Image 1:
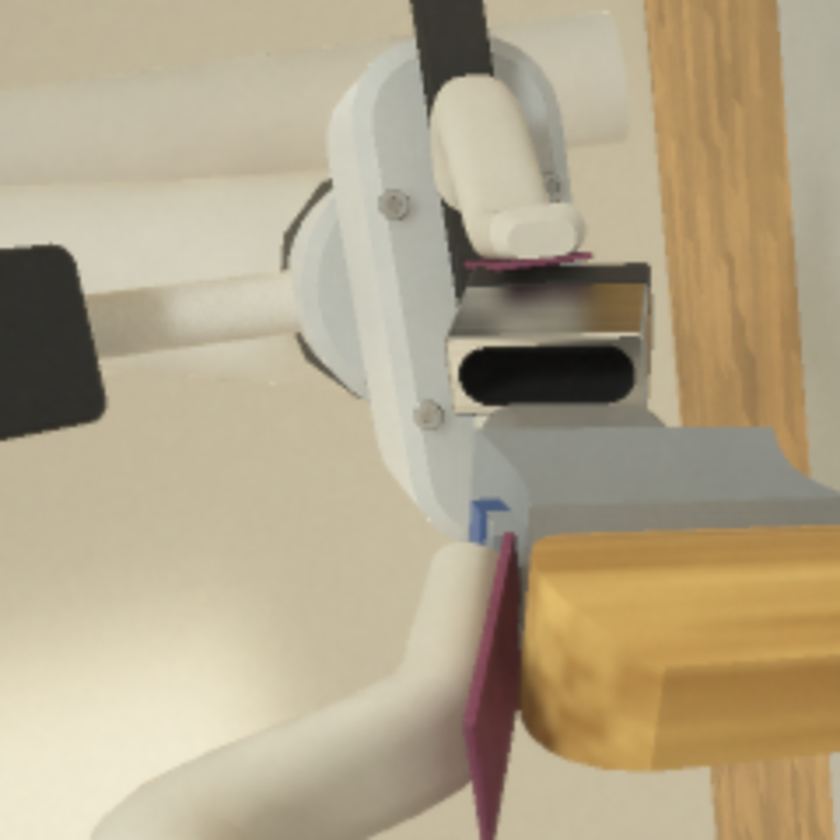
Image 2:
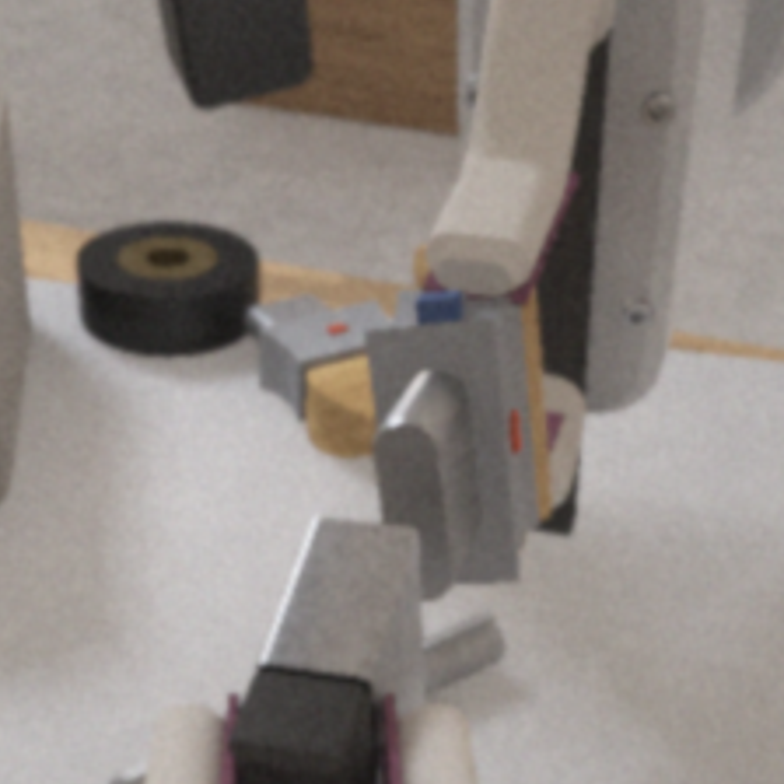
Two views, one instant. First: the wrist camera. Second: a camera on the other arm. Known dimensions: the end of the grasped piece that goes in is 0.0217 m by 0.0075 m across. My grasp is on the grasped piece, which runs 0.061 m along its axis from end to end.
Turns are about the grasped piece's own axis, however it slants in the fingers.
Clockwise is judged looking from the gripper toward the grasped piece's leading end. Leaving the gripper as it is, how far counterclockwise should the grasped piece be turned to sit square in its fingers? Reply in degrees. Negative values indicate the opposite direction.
10

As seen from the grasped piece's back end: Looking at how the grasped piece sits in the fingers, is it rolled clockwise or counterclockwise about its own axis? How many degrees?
Clockwise, 10°

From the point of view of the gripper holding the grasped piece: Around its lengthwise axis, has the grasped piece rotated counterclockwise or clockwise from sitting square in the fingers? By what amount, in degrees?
Clockwise, 10°

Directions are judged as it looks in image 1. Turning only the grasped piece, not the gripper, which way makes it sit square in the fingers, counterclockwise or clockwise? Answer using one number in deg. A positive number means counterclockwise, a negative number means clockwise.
10
